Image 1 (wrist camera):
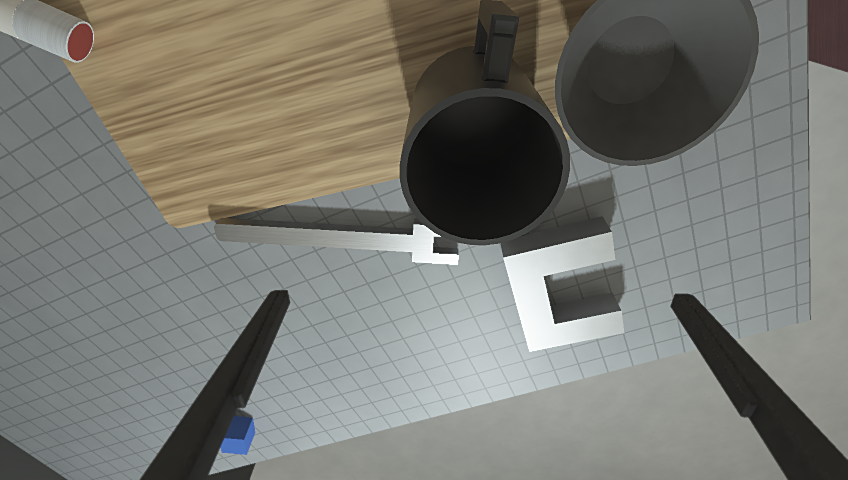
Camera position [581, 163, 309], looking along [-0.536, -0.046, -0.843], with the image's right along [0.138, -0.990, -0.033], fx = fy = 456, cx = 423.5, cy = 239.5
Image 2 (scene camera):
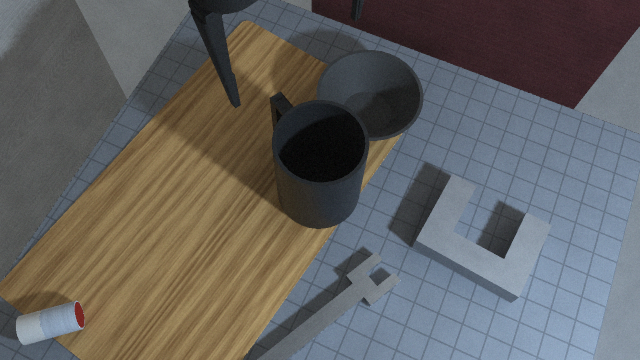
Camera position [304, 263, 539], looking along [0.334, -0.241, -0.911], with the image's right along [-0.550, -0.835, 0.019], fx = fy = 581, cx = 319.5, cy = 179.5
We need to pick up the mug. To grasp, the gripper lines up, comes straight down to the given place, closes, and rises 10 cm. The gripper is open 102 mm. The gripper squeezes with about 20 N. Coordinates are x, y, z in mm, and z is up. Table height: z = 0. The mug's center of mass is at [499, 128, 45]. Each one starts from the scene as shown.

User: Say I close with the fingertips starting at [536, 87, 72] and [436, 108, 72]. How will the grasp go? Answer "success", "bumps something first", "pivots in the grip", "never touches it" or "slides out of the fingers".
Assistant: slides out of the fingers

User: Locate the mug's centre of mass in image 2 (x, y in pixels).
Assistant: [315, 166]

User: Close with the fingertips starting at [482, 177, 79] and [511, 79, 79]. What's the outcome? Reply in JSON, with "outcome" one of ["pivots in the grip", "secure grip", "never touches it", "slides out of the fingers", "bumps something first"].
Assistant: {"outcome": "secure grip"}
